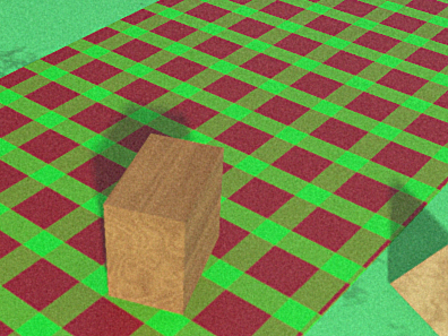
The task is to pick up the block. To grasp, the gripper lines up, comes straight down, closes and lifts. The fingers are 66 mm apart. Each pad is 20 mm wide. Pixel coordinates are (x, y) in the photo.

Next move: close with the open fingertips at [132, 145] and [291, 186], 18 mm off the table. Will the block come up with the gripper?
No.
